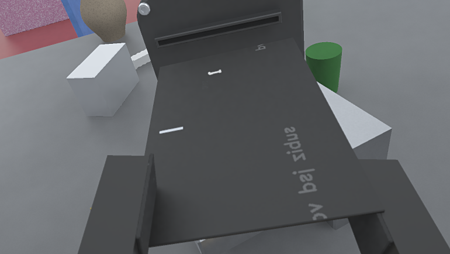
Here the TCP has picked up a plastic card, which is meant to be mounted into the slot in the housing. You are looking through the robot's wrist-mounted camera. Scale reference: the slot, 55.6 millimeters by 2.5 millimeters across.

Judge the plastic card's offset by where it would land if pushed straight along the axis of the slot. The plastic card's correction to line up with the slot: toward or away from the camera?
Away
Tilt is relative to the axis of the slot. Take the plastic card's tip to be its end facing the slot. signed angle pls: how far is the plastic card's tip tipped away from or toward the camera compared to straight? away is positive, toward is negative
+2°
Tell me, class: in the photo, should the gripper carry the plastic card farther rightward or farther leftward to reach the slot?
It should carry it farther leftward.
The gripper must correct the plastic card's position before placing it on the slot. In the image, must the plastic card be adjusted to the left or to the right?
To the left
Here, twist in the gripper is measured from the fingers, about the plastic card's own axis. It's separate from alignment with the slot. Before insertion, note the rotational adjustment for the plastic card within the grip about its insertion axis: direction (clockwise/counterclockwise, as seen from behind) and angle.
Clockwise, 14°
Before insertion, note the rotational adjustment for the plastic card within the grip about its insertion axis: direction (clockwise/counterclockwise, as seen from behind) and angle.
Clockwise, 14°
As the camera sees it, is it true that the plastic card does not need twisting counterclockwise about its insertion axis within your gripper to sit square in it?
Yes
